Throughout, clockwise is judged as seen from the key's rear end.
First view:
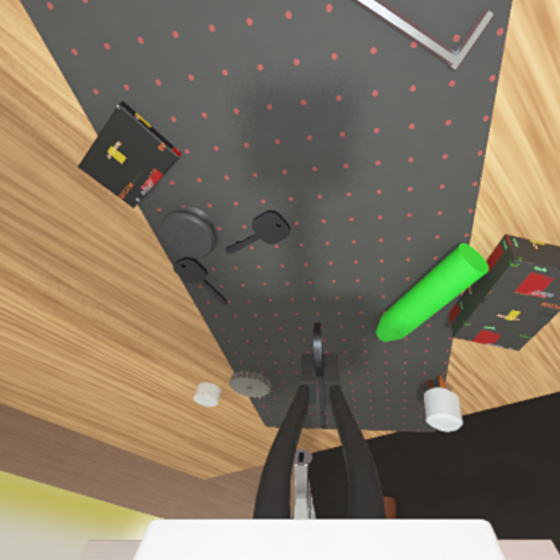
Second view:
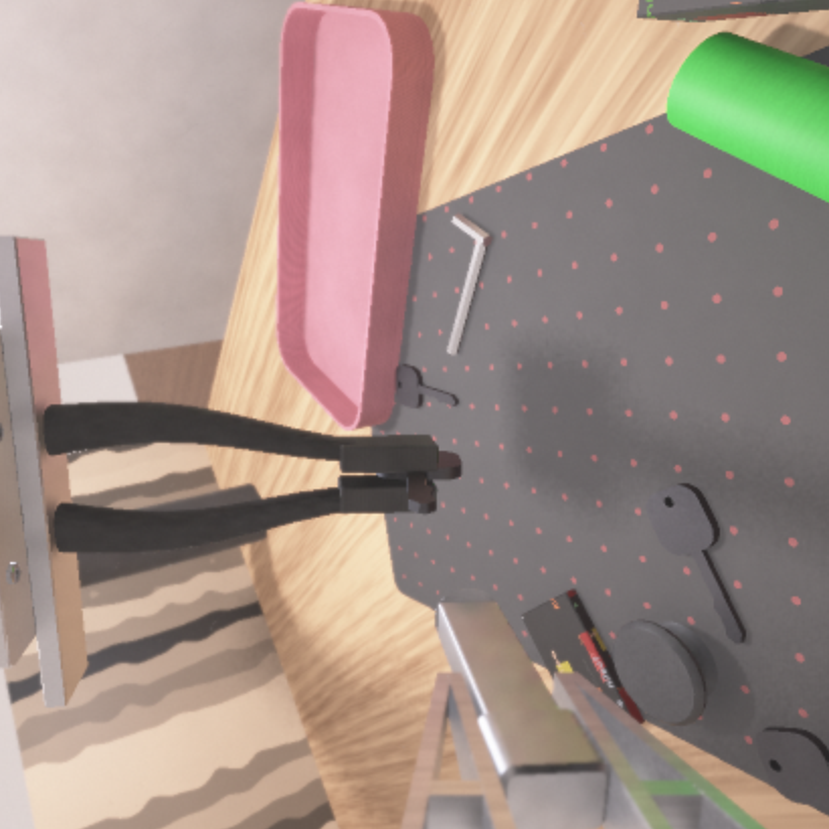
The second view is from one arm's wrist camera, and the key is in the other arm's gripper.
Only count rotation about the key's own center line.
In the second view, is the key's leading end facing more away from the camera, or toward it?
toward

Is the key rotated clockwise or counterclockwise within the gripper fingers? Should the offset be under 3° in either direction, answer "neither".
neither
